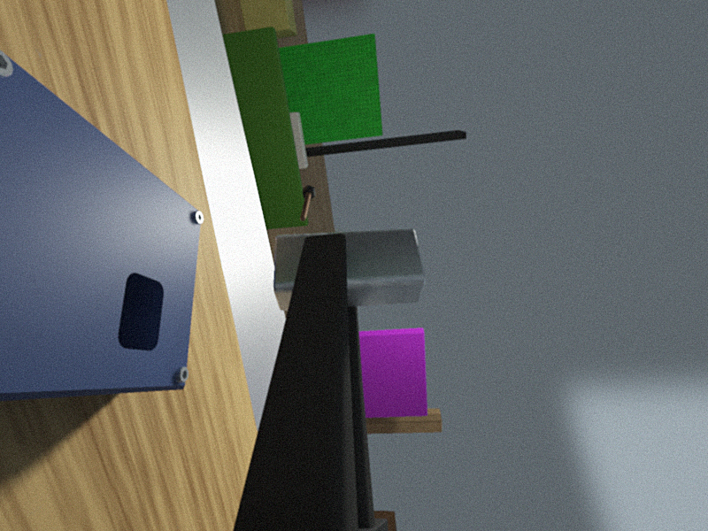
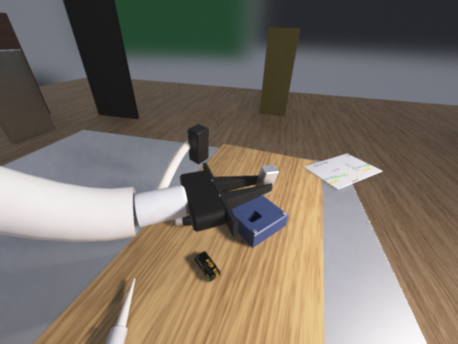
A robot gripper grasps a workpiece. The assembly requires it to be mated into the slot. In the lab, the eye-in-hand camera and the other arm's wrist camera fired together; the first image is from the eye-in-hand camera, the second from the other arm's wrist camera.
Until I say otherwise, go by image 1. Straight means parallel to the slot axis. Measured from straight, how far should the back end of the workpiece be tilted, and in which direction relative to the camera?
10°, toward the camera

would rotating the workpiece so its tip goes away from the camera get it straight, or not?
yes

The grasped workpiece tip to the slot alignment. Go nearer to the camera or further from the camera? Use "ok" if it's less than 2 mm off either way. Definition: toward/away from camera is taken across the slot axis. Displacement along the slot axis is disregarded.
Nearer

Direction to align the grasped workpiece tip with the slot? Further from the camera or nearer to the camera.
Nearer

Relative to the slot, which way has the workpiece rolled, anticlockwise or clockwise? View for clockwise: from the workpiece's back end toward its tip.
Clockwise

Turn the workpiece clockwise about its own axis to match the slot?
No

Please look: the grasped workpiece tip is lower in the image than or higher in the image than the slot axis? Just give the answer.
Higher

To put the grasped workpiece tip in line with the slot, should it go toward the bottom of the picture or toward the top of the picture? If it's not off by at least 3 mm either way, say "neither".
Down
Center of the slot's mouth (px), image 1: (143, 312)
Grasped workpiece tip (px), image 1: (277, 273)
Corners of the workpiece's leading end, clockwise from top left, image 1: (275, 234), (282, 260), (280, 311), (272, 288)
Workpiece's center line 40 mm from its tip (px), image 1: (398, 266)
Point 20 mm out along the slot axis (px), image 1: (199, 308)
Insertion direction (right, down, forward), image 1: [-0.99, 0.08, 0.12]
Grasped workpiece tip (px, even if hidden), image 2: (261, 191)
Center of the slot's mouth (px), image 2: (253, 216)
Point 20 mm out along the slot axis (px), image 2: (254, 207)
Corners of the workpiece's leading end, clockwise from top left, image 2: (253, 189), (265, 187), (269, 194), (257, 196)
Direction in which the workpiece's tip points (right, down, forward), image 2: [-0.17, 0.76, 0.63]
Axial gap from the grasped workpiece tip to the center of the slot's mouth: 0.0460 m
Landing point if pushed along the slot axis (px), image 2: (258, 213)
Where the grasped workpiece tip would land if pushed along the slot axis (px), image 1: (148, 282)
